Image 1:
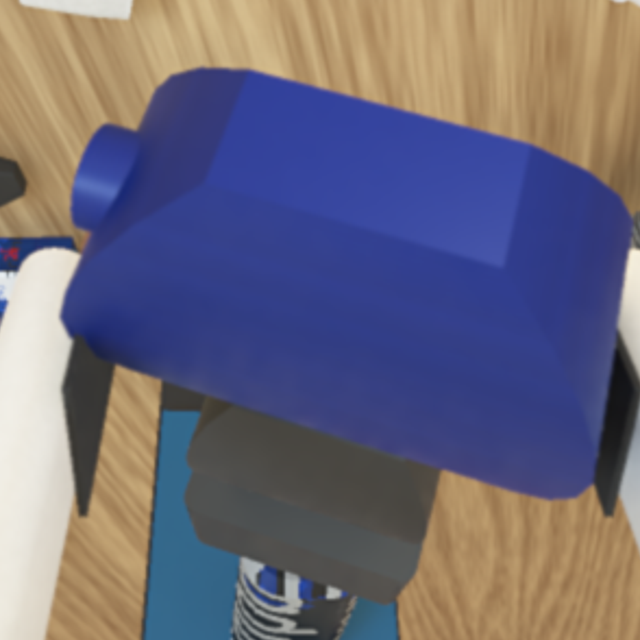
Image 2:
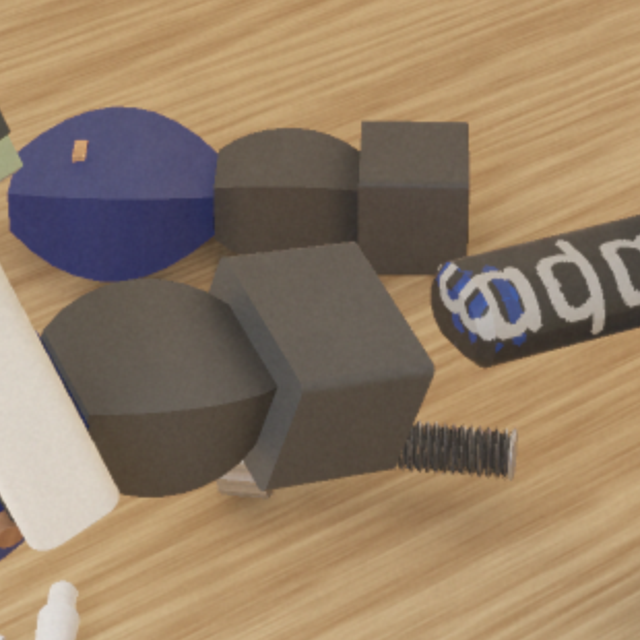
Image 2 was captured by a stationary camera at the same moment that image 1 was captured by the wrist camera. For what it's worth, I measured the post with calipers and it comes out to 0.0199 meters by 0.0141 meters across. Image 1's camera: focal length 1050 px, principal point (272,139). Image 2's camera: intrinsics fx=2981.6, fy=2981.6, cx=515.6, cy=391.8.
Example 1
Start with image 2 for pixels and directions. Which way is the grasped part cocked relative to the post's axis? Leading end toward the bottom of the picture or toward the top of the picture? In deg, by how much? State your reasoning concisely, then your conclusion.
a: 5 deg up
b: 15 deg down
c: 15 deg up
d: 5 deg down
Leading end at (374,355)
30 mm back along its center line: (199,380)
If it were straight, that would be at (193,401)
The difference has a component of 18.9 px toward the top of the picture
At about 6.77 px/mm, that's 18.9 / 6.77 = 2.8 mm
Its back end leans asin(2.8 / 30) = 5° that way, so its leading end points toward the bottom of the picture
Answer: d

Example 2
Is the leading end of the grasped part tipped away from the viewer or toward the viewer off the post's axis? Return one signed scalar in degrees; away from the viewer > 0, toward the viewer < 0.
8

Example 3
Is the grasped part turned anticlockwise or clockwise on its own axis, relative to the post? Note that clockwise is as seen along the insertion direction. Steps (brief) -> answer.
Across its leading end, its midline runs from (333,290) to (416,422)
Matched to the post, that would run from (328,312) to (422,399)
So it's rolled about 17° clockwise
Answer: clockwise

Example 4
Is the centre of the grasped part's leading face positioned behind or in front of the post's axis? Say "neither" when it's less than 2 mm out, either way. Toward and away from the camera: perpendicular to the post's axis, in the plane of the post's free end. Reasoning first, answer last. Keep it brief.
Image 2: leading end at (374,355), post at (453,317)
Image 1: leading end at (315,491), post at (308,545)
Let g be the gap along the axis, d the offset away from image 2's camera, and s the offset downward in image 2
s ≈ 2.5 mm
In image 2 it looks 13.2 mm out along the axis: 0.91 g + 0.41 d = 13.2
In image 1 it looks -1.0 mm across the axis (right is positive): 0.63 d - 0.77 s = -1.0
Solving: g = 13.8 mm, d = 1.5 mm
Answer: neither

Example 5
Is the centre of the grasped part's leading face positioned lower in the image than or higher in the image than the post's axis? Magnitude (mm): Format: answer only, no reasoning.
lower, 2.5 mm

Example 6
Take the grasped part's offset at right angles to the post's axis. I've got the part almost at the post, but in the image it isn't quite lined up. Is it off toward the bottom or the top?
bottom

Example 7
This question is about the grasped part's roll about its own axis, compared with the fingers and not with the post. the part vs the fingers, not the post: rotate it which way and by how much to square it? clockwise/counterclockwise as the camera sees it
counterclockwise, 18°
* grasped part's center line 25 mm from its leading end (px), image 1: (322,446)
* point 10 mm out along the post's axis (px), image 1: (314,521)
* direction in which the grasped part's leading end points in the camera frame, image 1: [0.00, 0.50, 0.86]
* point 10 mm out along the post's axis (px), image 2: (395,332)
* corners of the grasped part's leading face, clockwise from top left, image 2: (354,236), (438,368), (394,473), (313,342)
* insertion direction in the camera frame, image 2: [0.88, -0.23, 0.42]
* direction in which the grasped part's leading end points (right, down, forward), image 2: [0.83, -0.13, 0.54]
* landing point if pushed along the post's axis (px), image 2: (454,334)
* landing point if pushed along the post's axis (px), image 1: (306,525)

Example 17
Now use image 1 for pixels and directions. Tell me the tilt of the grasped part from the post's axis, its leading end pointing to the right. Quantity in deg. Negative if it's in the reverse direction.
1
